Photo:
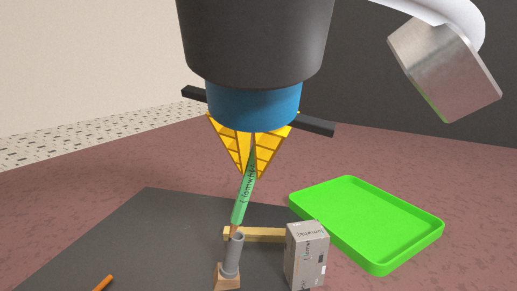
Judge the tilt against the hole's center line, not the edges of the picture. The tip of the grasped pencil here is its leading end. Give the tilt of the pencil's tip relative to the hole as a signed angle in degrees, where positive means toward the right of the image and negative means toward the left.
-3°

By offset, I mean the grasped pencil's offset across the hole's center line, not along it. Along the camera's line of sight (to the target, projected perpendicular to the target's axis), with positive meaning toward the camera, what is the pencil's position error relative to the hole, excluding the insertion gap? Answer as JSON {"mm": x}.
{"mm": 15.4}

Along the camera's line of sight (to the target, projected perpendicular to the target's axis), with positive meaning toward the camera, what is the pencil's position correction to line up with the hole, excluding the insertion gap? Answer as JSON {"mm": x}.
{"mm": -15.4}

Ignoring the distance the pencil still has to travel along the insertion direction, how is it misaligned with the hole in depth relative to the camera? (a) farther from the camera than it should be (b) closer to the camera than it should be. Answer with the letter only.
b

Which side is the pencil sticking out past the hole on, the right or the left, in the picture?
left

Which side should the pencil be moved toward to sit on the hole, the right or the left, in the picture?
right

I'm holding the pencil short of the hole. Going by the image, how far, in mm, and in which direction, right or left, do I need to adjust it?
6.0 mm, right

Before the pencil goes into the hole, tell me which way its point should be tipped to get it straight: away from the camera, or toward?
Toward

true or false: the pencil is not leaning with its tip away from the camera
false
